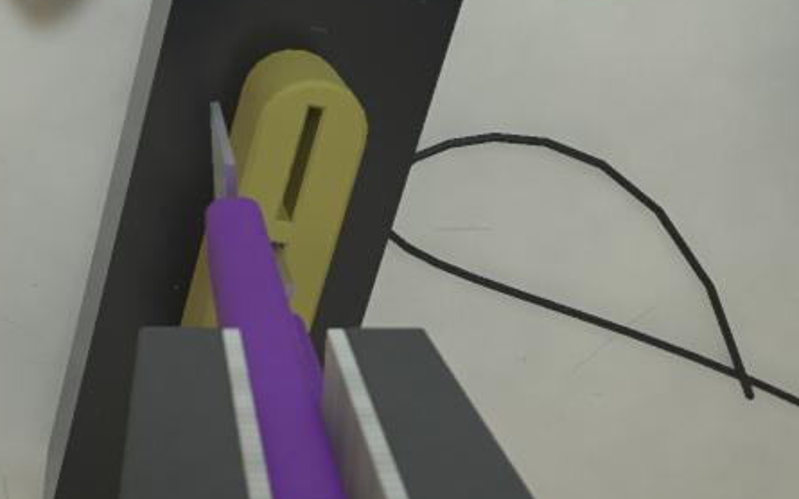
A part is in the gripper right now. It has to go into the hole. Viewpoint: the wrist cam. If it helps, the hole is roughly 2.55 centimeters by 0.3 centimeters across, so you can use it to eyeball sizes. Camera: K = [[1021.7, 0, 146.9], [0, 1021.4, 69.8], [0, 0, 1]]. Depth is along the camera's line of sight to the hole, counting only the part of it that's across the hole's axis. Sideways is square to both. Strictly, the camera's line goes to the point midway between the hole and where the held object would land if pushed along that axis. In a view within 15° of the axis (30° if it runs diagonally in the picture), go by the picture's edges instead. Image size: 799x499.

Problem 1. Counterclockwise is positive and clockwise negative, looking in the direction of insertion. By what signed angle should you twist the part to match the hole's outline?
-16.5°

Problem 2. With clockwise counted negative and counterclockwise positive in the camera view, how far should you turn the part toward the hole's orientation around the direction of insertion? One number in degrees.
-16.5°

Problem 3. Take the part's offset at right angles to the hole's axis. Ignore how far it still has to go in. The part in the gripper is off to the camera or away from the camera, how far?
To the camera, 10.9 mm.

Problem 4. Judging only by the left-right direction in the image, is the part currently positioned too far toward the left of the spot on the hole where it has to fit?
Yes

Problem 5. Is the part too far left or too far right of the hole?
left

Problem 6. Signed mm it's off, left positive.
14.9 mm

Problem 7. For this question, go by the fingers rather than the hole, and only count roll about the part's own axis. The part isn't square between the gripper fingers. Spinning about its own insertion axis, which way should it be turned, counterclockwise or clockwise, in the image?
clockwise

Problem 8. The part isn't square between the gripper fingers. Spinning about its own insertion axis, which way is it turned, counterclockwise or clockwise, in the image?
counterclockwise

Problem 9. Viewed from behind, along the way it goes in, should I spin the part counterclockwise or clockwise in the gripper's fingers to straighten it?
clockwise
